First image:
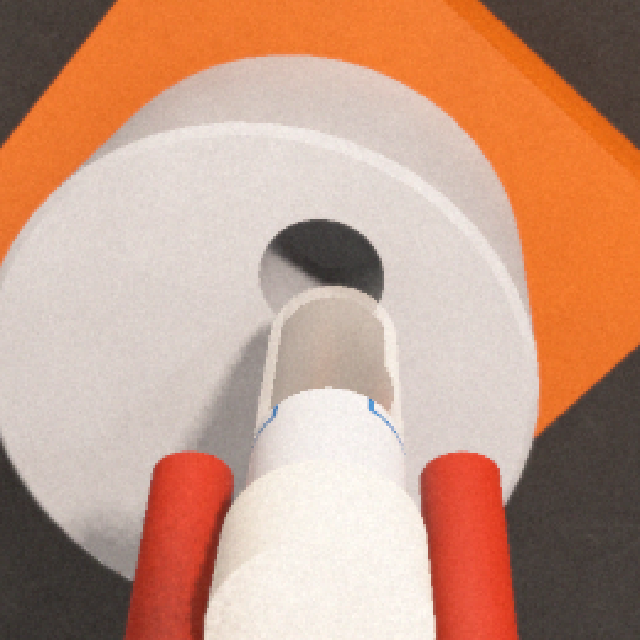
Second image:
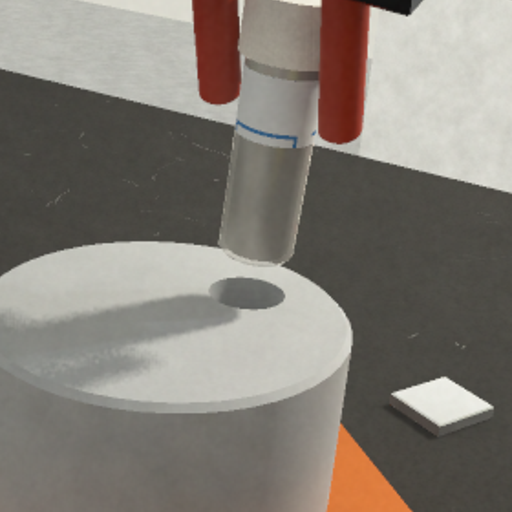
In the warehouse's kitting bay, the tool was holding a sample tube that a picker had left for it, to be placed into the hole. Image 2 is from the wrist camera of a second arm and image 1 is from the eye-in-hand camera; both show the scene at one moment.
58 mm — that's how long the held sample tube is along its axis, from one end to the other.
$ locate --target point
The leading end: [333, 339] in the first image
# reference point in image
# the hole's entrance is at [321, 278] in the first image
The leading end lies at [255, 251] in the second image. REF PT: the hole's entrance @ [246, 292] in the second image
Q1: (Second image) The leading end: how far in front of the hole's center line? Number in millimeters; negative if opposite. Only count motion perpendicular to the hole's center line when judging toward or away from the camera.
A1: 4.7
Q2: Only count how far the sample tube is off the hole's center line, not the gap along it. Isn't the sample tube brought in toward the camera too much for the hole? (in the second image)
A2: Yes
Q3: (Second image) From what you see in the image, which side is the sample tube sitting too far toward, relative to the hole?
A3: The right
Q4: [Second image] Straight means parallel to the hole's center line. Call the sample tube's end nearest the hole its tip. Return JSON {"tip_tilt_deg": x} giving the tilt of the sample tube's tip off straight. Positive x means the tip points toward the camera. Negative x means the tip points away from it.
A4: {"tip_tilt_deg": -3}
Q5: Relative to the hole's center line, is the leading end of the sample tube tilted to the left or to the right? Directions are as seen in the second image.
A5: Left
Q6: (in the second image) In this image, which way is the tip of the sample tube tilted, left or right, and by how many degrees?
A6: Left, 4 degrees
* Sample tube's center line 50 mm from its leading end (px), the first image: [322, 577]
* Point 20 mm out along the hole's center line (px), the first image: [304, 337]
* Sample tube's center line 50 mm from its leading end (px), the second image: [291, 33]
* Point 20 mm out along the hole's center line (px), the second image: [253, 214]
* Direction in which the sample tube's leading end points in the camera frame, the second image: [-0.14, 0.83, 0.53]
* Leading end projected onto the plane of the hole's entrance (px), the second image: [250, 301]
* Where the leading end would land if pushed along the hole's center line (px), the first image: [342, 301]
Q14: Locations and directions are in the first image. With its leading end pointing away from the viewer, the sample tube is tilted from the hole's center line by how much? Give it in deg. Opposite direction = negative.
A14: 0
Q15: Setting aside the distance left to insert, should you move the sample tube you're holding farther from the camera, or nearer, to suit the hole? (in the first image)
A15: Nearer
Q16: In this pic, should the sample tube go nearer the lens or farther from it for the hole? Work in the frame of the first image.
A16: Nearer
